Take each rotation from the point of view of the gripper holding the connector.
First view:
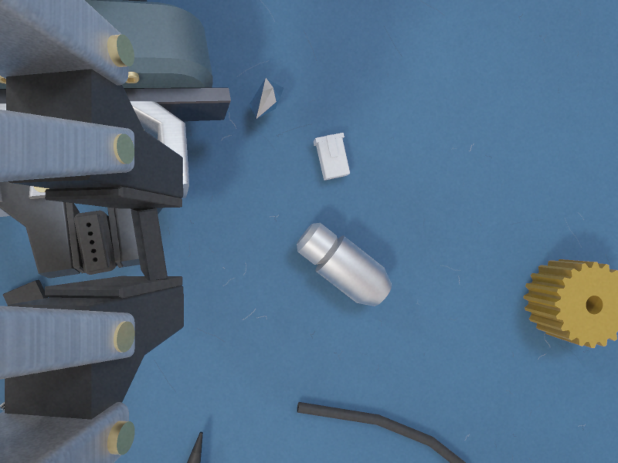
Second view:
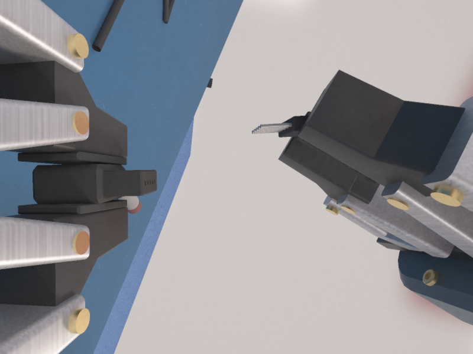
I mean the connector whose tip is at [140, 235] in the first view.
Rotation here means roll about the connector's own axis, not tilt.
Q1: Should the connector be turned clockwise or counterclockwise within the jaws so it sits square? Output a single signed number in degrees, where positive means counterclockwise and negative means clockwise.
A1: -9.0
